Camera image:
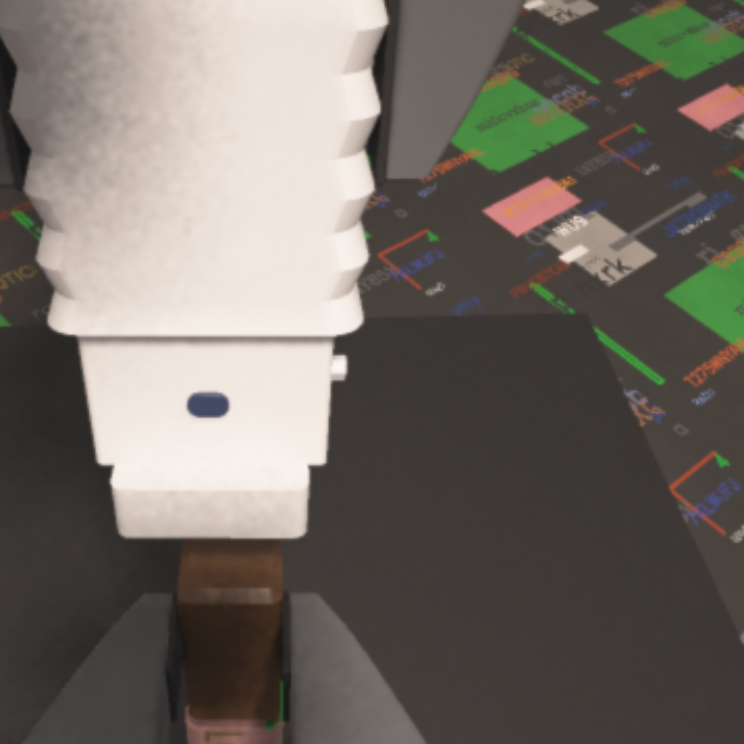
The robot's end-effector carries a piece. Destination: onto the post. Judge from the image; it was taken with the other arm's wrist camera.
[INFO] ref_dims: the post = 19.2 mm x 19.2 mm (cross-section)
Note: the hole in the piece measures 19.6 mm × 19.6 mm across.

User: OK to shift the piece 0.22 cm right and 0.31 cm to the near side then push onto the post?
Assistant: Yes. It's already straight, so go ahead.

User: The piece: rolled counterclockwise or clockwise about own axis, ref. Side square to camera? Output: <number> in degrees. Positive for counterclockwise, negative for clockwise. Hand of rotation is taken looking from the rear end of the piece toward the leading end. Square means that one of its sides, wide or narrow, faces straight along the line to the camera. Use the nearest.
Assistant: -4

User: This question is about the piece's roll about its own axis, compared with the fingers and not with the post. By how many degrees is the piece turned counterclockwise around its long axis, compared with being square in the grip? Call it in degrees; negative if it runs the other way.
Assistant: 0
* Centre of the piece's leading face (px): (215, 483)
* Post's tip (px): (230, 560)
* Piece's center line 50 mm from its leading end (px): (201, 176)
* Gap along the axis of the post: 1.52 cm
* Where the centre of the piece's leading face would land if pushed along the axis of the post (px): (218, 550)
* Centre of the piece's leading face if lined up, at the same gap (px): (228, 493)
